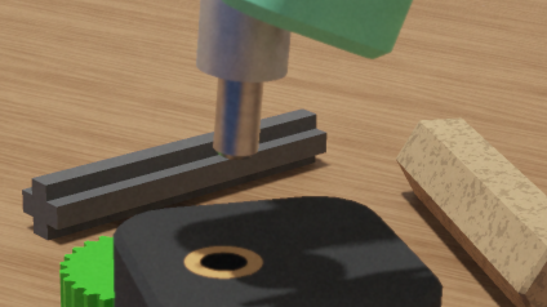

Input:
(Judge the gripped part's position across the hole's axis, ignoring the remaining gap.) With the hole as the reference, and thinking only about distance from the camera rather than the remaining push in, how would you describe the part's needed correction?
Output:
Further from the camera
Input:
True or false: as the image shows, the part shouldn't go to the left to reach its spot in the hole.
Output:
False
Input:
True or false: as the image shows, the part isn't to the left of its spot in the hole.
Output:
True
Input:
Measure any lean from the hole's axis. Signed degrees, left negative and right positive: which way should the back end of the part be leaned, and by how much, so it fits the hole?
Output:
-3.4°
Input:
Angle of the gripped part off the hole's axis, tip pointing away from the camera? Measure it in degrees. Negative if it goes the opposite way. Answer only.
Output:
-0.2
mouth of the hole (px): (223, 262)
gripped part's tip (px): (235, 154)
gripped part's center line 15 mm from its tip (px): (244, 35)
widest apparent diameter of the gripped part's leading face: 31 px
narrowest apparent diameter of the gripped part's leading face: 11 px
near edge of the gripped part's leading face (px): (235, 159)
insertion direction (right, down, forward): [-0.07, 0.91, 0.40]
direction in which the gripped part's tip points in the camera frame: [-0.12, 0.91, 0.39]
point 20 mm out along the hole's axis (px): (225, 113)
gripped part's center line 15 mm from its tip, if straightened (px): (236, 35)
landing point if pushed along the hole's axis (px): (233, 270)
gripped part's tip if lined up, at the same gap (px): (225, 147)
